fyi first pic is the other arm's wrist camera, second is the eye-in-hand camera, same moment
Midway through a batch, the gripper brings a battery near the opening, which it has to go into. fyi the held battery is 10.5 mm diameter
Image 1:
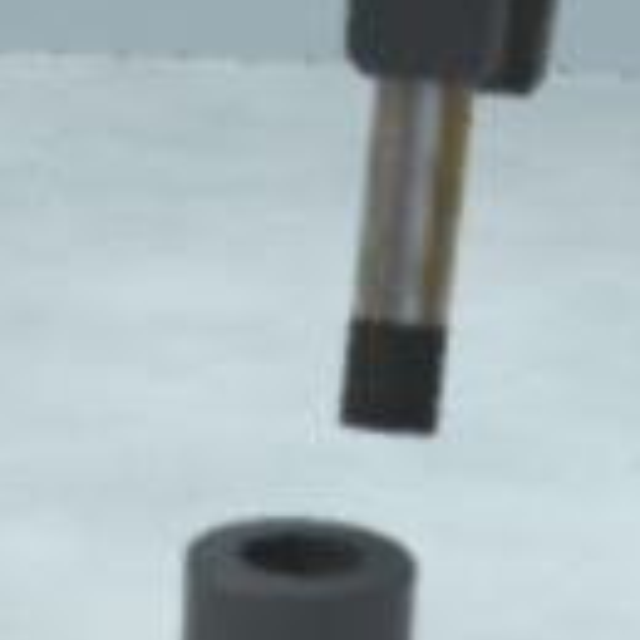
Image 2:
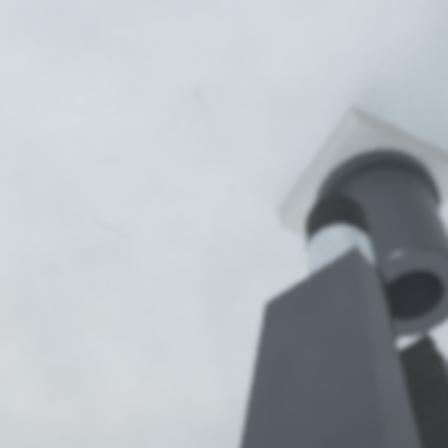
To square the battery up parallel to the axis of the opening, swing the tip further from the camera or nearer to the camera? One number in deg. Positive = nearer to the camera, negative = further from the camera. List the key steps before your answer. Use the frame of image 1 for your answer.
If it were straight, the battery would be seen about 73° from end-on
It's seen about 86° from end-on
Its rear end leans 86 - 73 = 13° further from the camera, so its tip points nearer to the camera
So: -13
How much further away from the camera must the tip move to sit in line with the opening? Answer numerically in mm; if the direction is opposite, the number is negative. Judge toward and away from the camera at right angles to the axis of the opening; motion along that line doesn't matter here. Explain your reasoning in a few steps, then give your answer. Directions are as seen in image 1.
Image 1: tip at x=387, y=431, opening at x=300, y=554
Image 2: tip at x=336, y=222, opening at x=412, y=295
Let g be the gap along the axis, d the offset away from image 1's camera, and s the offset to the right in image 1
s ≈ 7.9 mm
In image 1 it looks 13.4 mm out along the axis: 0.94 g + 0.34 d - 0.01 s = 13.4
In image 2 it looks -16.2 mm out along the axis: 0.69 g - 0.61 d - 0.38 s = -16.2
Solving: g = 4.6 mm, d = 26.9 mm
So: -26.9
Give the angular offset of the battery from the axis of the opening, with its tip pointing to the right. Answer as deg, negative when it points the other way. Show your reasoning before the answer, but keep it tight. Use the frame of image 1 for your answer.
Tip at x=387, y=431
30 mm back along its center line: x=418, y=143
If it were straight, that would be at x=404, y=148
The difference has a component of 14.5 px to the right
At about 9.84 px/mm, that's 14.5 / 9.84 = 1.5 mm
Its rear end leans asin(1.5 / 30) = 3° that way, so its tip points to the left
So: -3
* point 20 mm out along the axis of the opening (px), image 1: x=311, y=355
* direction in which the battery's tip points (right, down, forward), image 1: [-0.10, 0.99, 0.09]
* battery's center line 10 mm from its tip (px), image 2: x=339, y=250
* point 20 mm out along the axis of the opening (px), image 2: x=441, y=369
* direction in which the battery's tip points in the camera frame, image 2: [-0.02, -0.24, 0.97]
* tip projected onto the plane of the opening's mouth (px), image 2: x=331, y=206
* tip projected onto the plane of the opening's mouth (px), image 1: x=384, y=472
